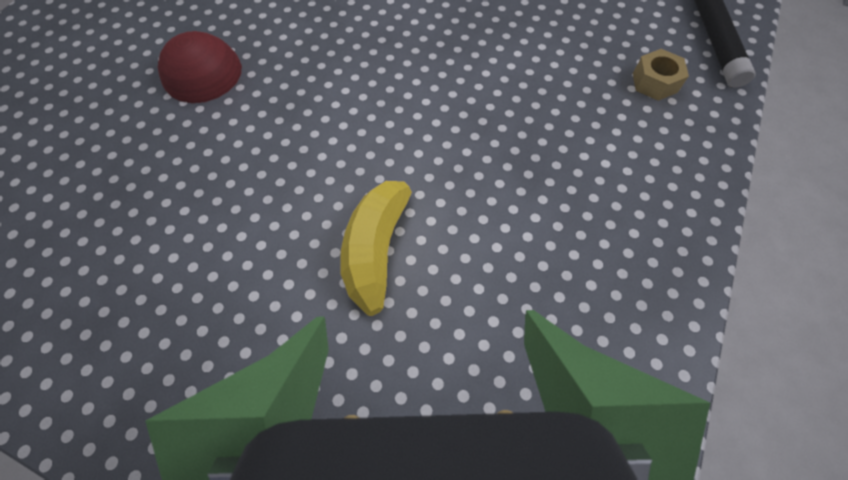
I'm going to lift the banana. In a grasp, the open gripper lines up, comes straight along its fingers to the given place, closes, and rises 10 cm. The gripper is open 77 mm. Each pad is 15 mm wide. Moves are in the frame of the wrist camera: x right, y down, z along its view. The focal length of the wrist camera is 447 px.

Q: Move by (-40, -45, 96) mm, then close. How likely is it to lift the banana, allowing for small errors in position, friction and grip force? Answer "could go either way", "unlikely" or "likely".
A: could go either way

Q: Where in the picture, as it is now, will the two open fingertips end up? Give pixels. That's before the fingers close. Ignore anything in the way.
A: (295, 225) and (423, 221)

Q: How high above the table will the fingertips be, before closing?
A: 26 mm
